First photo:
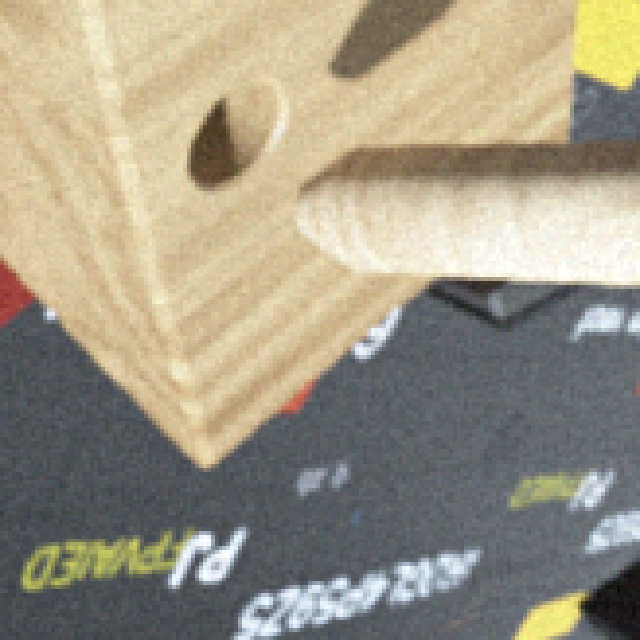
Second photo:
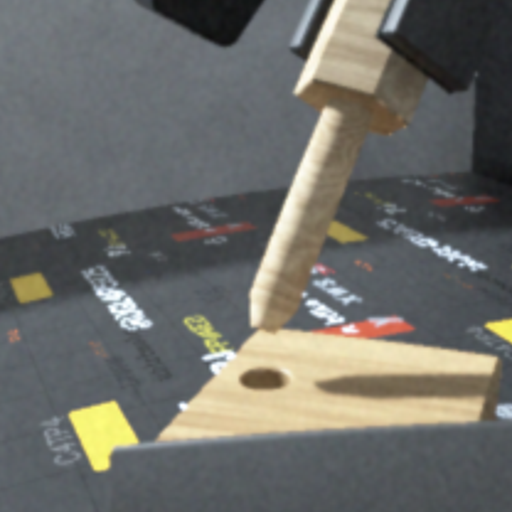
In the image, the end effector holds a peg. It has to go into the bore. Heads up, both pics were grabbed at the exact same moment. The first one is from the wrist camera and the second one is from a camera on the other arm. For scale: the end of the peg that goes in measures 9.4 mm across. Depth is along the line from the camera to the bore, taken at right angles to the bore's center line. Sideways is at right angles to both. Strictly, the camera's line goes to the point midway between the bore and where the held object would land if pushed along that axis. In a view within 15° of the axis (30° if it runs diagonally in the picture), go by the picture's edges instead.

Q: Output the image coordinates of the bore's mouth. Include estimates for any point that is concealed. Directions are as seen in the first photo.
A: (239, 136)

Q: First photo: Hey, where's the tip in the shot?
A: (318, 208)

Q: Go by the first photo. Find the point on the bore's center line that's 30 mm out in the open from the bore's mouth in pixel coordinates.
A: (493, 354)

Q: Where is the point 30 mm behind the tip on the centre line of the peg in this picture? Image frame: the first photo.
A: (612, 211)

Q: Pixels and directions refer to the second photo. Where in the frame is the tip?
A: (263, 330)

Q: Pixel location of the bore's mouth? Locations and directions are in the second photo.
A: (265, 378)

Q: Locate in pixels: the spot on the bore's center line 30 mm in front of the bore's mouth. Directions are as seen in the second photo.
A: (259, 231)

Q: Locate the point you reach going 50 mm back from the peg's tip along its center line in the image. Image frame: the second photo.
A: (354, 99)

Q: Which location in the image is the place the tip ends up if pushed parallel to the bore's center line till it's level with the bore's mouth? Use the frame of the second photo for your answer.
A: (265, 378)

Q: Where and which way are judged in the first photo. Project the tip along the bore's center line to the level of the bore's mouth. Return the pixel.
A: (238, 137)

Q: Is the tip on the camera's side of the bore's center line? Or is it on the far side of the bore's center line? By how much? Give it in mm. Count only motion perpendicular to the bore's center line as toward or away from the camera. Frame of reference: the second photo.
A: 0.0 mm

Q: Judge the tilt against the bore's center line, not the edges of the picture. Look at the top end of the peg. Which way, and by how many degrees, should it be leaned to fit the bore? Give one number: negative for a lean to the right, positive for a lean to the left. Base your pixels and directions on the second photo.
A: +23°

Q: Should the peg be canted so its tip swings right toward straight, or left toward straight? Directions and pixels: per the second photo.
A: Right

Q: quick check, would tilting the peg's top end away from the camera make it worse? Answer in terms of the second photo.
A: yes
